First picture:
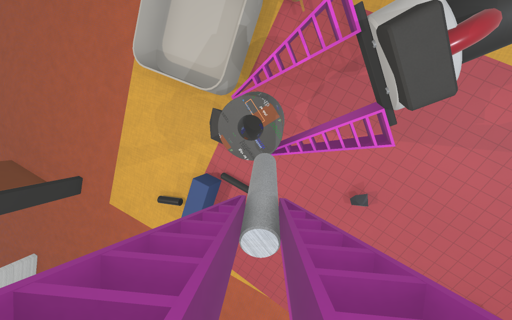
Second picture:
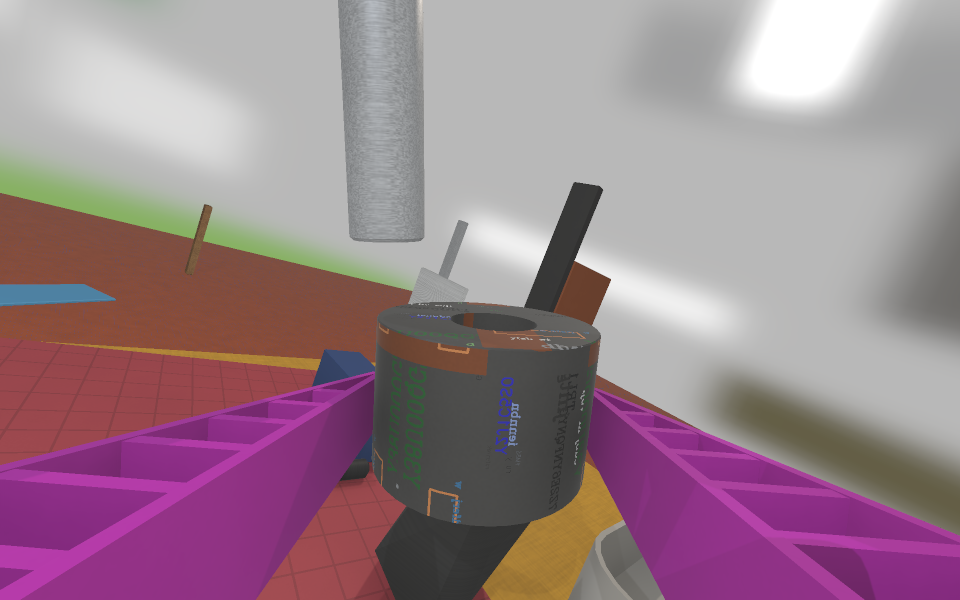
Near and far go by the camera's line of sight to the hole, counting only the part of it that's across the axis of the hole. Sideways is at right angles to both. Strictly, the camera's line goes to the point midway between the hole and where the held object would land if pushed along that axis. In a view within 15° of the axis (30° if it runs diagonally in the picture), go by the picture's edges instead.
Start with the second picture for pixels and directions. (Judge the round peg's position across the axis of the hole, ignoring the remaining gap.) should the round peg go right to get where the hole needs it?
yes

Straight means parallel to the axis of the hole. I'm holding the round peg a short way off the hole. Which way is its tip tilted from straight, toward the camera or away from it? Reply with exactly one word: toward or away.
away

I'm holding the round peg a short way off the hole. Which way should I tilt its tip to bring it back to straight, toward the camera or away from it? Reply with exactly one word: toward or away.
toward

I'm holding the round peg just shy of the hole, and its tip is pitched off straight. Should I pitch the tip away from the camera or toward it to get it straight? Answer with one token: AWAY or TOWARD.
TOWARD

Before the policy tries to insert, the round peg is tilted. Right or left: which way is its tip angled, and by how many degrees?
Right, 3 degrees
